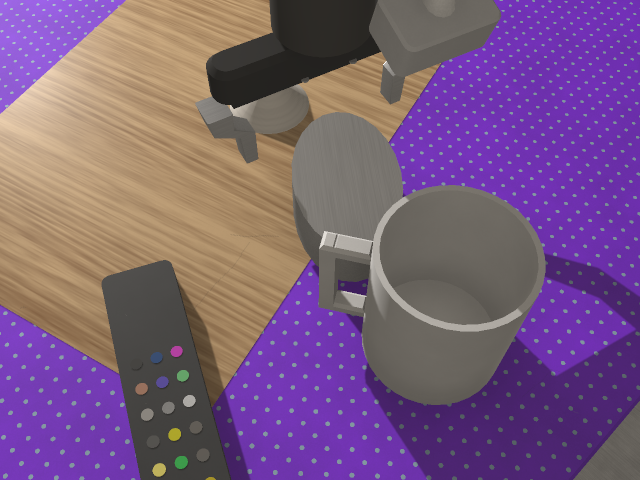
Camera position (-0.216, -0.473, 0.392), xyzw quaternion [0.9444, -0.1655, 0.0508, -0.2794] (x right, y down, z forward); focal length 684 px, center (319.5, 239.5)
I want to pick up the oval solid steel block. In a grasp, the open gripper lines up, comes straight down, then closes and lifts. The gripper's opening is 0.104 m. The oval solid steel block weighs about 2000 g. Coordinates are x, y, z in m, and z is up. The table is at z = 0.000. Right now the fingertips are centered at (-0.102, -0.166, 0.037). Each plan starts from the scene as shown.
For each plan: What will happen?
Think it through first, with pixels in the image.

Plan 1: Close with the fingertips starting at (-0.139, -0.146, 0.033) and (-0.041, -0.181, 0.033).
Open fingertips: (262, 120) and (410, 120)
Their height above the table: 0.033 m
Way in: clear.
The fingers overlap it by 0.006 m from their tips.
They meet a corner or a slope.
That's too steep for friction to hold.
Answer: It slips out as the fingers close.

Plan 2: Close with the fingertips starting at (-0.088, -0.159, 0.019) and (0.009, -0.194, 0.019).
Open fingertips: (336, 128) and (479, 129)
Their height above the table: 0.019 m
Way in: a finger hits the oval solid steel block at (324, 116).
Answer: A finger hits the oval solid steel block on the way in.
